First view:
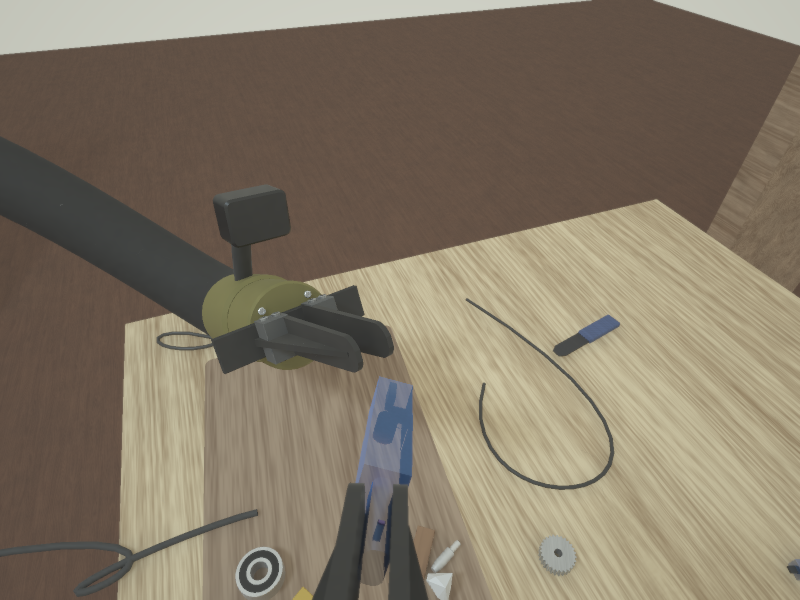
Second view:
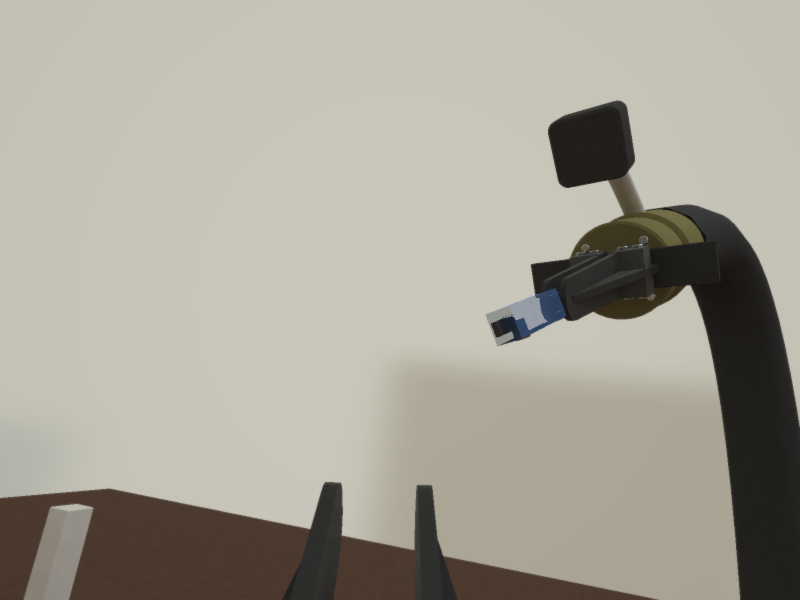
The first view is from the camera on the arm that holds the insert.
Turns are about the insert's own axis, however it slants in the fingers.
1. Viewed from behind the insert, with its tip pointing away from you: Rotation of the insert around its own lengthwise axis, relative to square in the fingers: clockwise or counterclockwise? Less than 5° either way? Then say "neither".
clockwise

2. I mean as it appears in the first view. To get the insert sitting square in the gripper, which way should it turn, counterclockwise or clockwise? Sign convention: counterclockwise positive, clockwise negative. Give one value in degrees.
14

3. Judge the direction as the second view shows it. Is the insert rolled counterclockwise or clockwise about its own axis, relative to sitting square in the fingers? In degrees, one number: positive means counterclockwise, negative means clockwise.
14

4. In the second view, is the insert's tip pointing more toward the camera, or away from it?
toward

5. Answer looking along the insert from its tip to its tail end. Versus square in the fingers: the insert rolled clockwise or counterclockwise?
counterclockwise
